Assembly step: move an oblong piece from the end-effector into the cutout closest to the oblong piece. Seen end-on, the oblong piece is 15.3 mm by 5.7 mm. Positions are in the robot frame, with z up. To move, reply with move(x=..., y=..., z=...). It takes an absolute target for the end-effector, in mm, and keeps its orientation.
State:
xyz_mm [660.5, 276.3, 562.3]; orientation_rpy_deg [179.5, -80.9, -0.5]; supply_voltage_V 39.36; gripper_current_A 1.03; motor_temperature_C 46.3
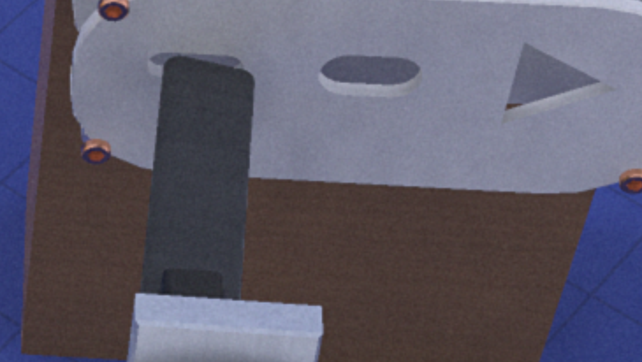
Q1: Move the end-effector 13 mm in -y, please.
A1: move(x=660.5, y=263.3, z=562.3)
